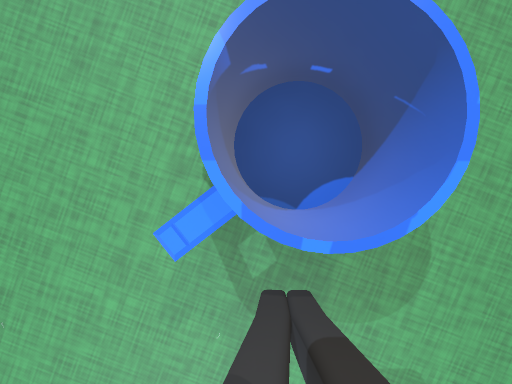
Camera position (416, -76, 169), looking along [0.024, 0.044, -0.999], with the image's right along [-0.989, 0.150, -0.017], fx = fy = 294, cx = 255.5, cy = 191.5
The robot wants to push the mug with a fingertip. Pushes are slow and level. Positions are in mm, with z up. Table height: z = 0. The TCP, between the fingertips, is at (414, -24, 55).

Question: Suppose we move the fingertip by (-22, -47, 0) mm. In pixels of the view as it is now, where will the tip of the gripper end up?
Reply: (325, 179)

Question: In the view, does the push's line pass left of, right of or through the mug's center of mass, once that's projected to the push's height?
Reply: Right of it

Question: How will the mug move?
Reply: It slides, and turns counterclockwise by about 10° (seen from above).

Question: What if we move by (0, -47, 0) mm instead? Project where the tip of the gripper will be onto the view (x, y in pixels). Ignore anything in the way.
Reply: (268, 188)

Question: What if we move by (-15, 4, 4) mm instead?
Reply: (327, 316)

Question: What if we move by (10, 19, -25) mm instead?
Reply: (266, 325)

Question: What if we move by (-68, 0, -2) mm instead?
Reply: (455, 280)

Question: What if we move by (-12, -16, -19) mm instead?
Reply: (303, 250)

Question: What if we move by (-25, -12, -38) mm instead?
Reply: (324, 245)
